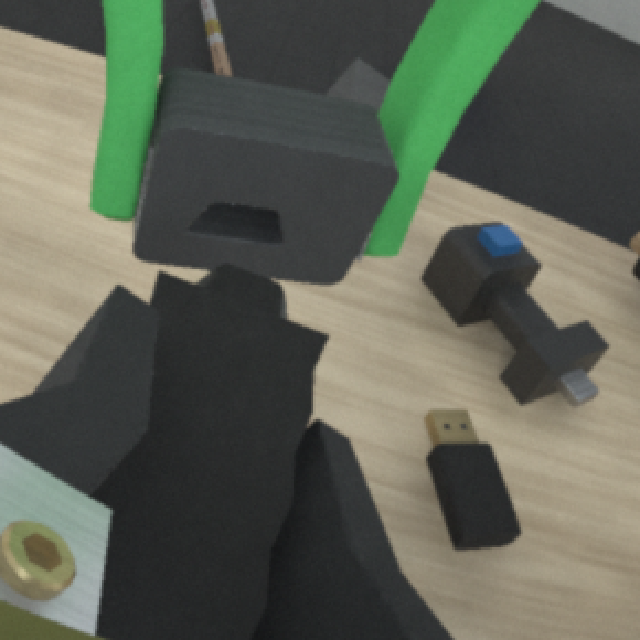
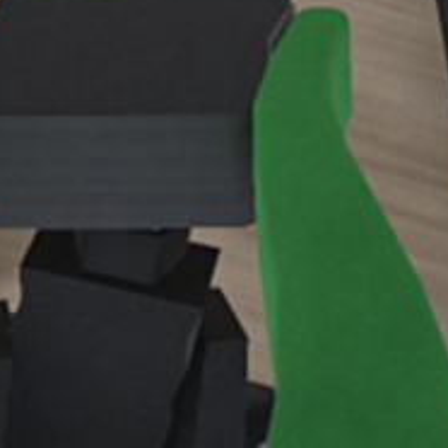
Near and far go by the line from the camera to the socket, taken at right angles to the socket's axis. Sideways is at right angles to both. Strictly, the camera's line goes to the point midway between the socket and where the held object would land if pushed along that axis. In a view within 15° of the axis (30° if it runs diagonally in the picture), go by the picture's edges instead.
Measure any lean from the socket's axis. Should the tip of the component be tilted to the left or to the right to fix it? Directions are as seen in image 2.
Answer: The tip should be tilted to the left.
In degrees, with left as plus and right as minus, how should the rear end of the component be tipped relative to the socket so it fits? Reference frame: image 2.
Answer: -16.7°
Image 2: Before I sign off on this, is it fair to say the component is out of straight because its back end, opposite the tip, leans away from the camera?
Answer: Yes
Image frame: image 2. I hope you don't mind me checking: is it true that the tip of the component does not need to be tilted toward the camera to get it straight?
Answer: Yes
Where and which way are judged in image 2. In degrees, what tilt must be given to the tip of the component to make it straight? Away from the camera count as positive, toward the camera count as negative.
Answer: +7.9°
